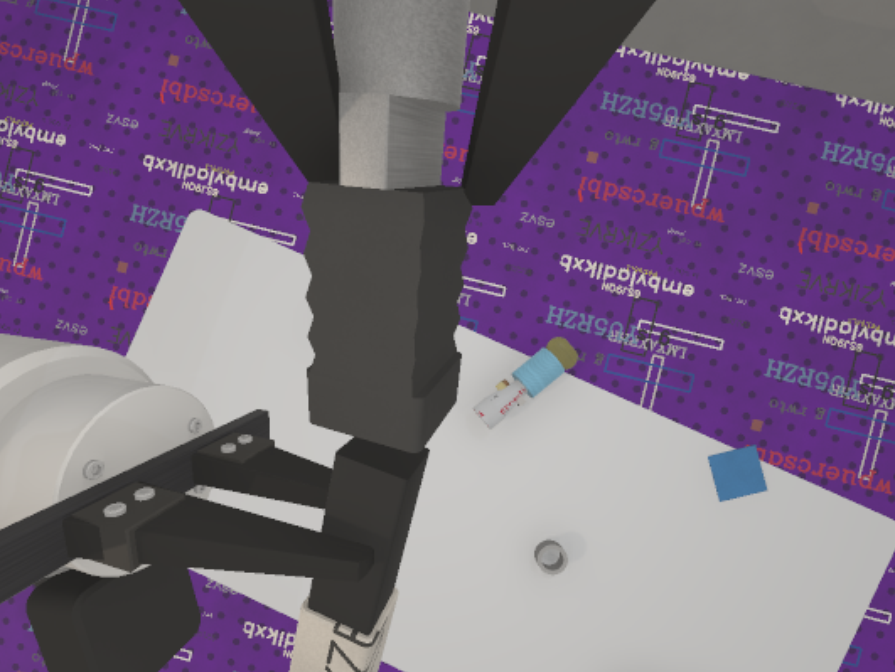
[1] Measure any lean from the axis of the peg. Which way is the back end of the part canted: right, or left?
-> It's canted left.
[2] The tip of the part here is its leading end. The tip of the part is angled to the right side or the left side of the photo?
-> It is angled to the right side.
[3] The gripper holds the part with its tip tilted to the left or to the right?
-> The tip is tilted to the right.
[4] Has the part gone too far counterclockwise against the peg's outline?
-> No
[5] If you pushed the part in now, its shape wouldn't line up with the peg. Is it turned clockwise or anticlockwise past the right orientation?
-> It's turned clockwise past it.
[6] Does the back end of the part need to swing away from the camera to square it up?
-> Yes
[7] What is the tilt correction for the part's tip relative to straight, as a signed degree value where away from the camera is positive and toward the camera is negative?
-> -8.1°
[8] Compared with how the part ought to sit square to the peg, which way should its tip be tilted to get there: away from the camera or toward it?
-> Toward it
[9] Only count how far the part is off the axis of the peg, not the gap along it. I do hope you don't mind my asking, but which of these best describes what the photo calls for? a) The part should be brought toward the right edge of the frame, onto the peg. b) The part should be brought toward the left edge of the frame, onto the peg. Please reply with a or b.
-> a
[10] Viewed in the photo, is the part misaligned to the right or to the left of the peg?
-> Left
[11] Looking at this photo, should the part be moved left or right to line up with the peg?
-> It should be moved right.
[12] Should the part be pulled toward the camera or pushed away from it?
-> pushed
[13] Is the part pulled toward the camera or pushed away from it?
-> pulled
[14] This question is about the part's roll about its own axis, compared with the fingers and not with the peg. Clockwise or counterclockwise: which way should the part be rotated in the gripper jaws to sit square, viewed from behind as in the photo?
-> Counterclockwise
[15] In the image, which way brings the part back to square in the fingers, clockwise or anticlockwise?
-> anticlockwise
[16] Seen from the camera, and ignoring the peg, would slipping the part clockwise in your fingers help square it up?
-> No
